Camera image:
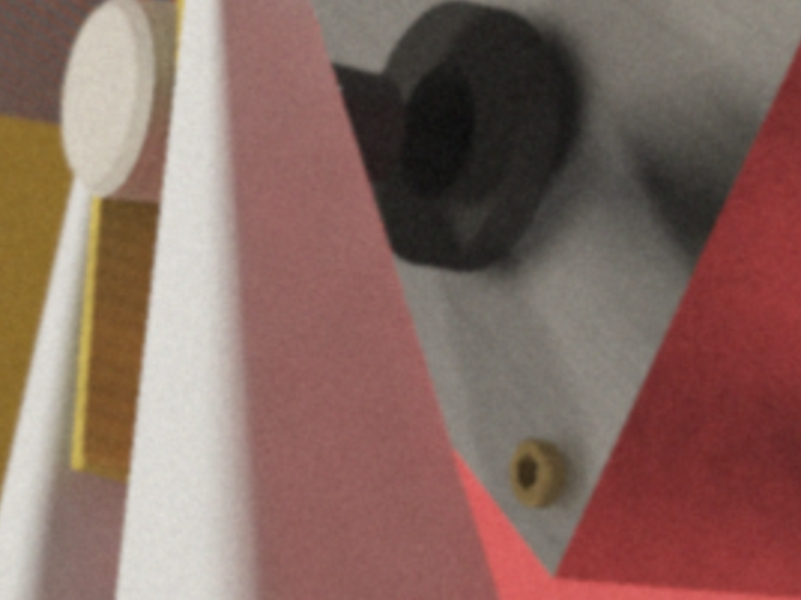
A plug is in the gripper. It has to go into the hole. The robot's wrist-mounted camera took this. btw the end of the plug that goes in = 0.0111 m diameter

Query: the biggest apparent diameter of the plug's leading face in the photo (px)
112
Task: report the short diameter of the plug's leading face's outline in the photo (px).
60
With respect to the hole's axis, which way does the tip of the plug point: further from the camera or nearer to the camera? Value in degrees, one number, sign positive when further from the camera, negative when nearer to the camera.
1
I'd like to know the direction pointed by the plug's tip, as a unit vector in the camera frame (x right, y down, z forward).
[0.90, 0.14, 0.42]
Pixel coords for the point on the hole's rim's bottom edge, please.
[423, 198]
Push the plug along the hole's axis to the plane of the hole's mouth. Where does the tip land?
[456, 145]
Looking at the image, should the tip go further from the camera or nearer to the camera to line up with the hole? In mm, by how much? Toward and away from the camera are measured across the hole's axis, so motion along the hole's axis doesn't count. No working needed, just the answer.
4 mm further
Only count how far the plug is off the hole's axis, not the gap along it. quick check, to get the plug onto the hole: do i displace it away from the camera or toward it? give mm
away from the camera, 4 mm
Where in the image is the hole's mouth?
[435, 131]
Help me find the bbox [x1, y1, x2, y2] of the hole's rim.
[398, 64, 475, 198]
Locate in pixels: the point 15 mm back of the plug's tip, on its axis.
[211, 108]
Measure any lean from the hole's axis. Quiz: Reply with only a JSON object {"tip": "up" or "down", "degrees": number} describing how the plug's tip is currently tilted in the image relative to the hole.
{"tip": "up", "degrees": 3}
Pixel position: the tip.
[374, 129]
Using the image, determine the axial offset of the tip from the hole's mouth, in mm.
8
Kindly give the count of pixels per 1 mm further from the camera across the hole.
6.4
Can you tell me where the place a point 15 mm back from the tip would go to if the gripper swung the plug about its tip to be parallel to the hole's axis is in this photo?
[211, 97]
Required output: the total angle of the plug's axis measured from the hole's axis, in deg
3
